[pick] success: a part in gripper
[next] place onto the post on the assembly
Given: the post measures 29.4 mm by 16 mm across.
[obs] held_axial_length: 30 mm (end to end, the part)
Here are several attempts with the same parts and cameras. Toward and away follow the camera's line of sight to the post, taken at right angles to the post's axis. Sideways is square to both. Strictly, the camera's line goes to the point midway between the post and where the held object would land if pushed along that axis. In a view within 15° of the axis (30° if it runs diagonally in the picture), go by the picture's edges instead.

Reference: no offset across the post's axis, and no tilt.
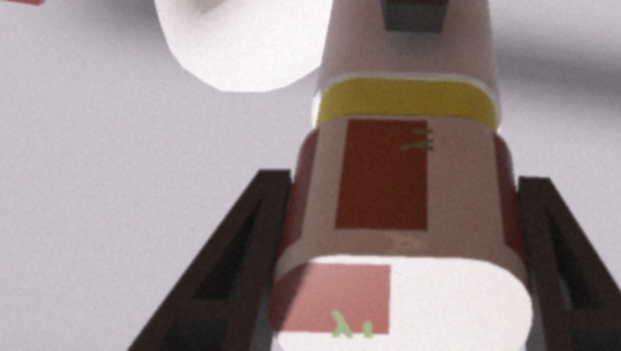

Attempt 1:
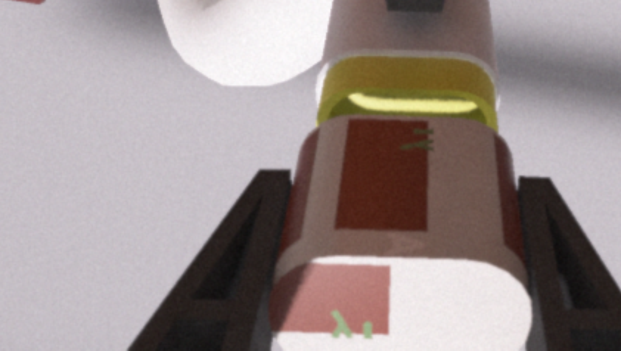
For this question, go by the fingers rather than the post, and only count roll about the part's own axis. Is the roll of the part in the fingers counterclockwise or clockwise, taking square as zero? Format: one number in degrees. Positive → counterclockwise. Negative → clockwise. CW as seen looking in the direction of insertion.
0
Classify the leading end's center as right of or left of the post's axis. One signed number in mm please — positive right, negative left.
0
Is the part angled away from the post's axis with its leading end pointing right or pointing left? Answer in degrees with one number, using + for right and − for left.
0
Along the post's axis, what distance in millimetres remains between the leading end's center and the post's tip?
9 mm

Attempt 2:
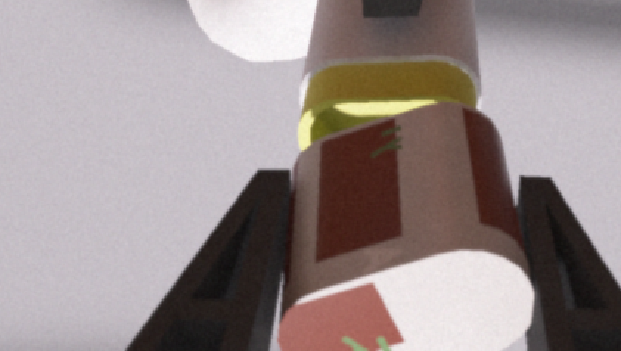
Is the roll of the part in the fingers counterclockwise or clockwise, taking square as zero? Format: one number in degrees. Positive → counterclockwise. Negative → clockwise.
21
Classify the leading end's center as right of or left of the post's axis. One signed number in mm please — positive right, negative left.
2
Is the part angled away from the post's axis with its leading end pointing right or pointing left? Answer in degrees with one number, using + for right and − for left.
-4
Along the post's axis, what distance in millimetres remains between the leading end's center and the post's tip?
10 mm

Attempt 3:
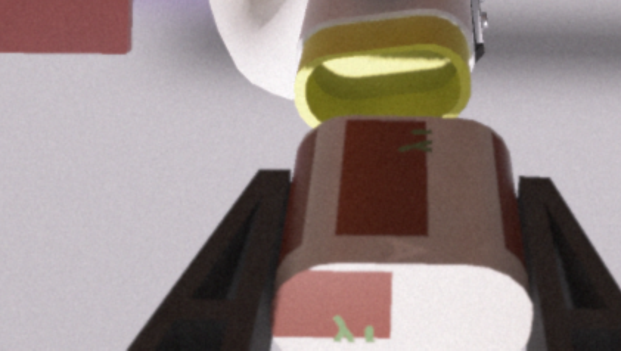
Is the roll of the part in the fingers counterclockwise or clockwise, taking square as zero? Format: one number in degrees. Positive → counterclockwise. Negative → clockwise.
0
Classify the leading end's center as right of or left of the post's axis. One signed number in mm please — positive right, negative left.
4
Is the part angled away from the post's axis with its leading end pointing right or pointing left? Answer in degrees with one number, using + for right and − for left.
-1
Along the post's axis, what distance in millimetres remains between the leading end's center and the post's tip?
16 mm

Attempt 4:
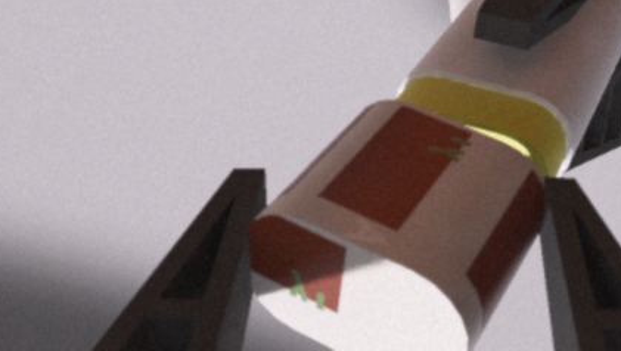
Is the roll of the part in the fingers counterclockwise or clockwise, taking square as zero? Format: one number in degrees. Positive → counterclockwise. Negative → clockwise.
-7
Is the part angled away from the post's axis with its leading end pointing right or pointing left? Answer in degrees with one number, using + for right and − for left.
3
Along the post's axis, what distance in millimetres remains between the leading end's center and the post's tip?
6 mm

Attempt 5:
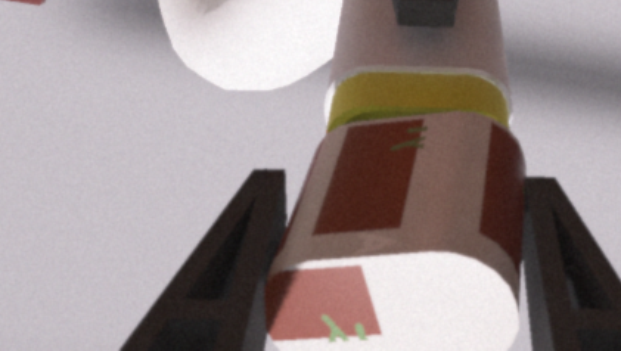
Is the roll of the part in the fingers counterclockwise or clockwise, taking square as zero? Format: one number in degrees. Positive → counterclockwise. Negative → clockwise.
14
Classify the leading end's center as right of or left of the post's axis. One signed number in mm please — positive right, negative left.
0
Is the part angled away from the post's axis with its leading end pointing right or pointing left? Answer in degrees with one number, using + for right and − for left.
7
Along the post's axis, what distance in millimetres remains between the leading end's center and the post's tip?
5 mm

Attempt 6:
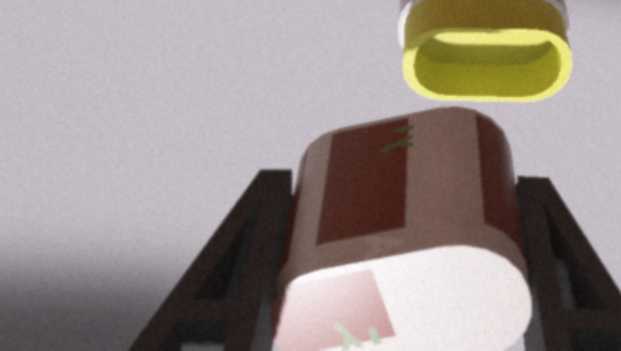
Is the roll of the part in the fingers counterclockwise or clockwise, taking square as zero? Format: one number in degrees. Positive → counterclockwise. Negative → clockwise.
16
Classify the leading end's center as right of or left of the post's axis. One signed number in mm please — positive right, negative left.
-14
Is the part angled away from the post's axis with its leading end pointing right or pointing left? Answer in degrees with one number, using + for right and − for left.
1
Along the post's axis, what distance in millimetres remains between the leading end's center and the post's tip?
25 mm

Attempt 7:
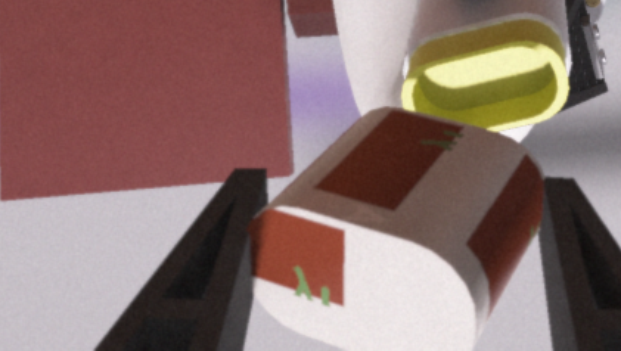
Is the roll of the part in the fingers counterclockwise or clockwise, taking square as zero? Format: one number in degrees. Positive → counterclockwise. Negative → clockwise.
0
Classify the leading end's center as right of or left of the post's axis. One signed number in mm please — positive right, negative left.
-5
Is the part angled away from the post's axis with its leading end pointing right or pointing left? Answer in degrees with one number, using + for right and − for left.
18
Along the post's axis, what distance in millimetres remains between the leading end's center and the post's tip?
25 mm
